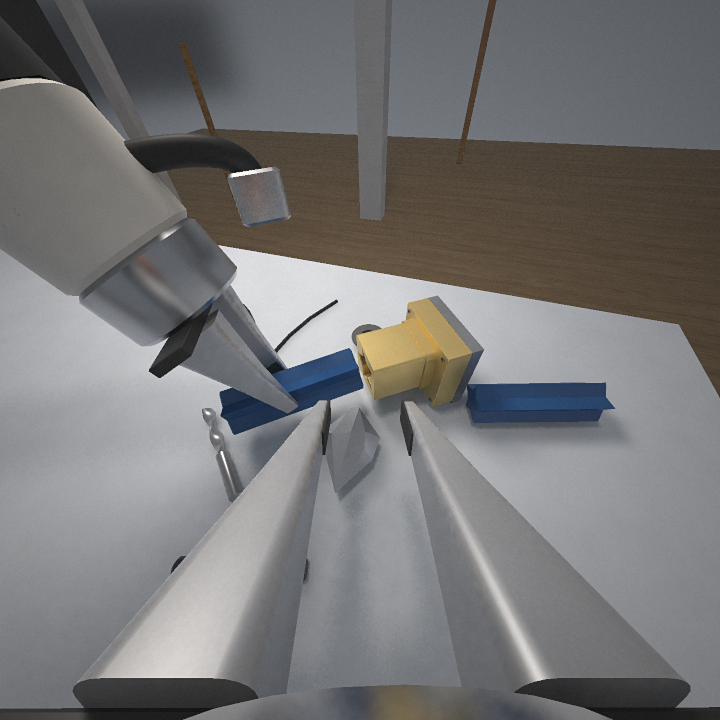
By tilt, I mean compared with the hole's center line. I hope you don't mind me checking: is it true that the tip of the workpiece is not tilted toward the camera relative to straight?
No
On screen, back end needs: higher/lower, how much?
Higher, 4°
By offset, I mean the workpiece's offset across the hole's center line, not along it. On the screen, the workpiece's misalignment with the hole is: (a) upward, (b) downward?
(a) upward
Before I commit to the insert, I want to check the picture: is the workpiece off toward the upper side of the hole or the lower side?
It's off toward the upper side in the picture.
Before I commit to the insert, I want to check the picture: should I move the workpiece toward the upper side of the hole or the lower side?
Move it toward the lower side in the picture.
